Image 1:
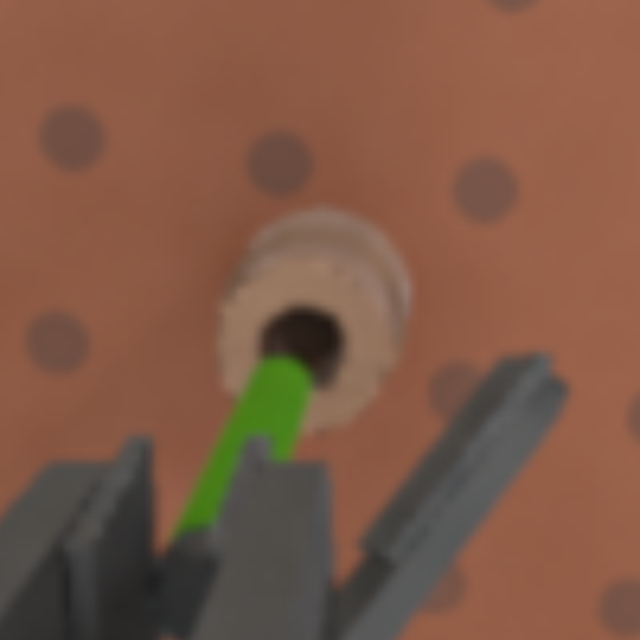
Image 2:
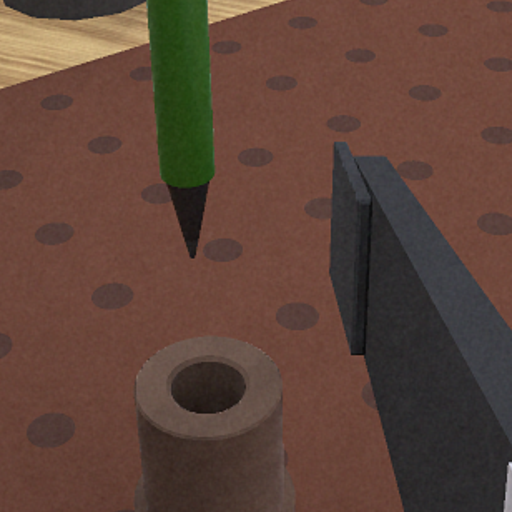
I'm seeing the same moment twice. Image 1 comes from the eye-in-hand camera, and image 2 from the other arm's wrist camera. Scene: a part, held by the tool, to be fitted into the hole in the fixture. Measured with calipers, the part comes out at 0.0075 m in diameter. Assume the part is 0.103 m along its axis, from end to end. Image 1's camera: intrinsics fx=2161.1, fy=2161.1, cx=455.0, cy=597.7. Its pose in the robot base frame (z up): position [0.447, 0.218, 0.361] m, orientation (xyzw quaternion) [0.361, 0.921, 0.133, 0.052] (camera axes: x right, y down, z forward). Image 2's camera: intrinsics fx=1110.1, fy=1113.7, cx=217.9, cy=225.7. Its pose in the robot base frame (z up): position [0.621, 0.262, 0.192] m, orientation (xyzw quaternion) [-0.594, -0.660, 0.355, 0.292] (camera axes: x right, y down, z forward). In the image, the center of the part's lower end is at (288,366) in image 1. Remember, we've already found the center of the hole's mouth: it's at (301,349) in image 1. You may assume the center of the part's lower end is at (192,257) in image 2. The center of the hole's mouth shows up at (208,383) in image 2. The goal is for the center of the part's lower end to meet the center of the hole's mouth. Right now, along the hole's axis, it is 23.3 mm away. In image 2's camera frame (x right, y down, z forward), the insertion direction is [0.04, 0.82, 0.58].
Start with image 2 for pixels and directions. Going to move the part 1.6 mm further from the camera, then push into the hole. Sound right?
No. That move goes the wrong way. Shift the part 1.6 mm nearer to the camera. Then push it straight in.
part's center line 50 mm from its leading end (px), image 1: (252,455)
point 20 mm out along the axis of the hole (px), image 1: (290,377)
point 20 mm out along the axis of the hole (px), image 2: (202,281)
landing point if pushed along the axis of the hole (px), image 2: (200,377)
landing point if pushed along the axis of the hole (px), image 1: (301,335)
